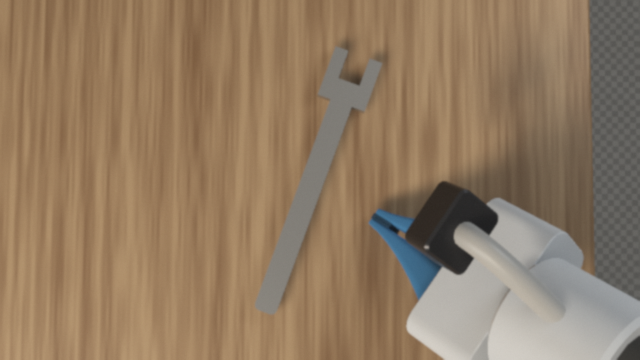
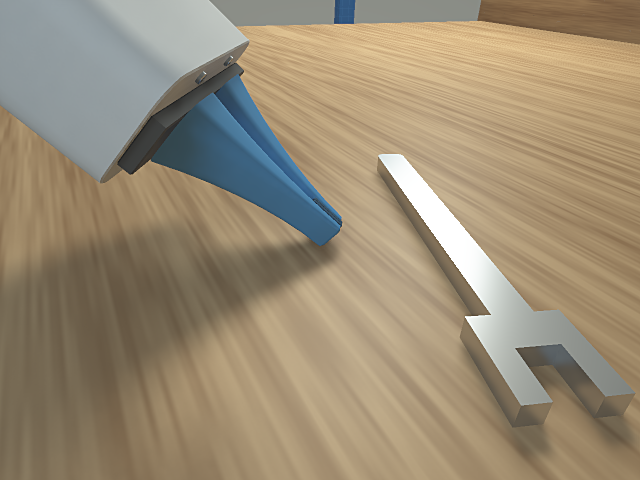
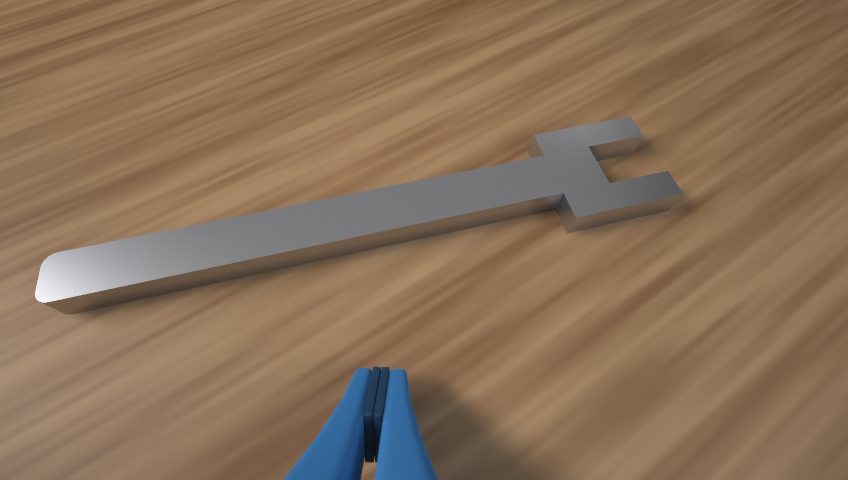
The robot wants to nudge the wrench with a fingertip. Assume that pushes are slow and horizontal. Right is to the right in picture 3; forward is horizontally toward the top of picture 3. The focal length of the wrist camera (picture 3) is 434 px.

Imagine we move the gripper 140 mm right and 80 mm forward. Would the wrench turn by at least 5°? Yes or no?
No

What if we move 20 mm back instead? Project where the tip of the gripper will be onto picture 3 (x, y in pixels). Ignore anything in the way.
(377, 477)
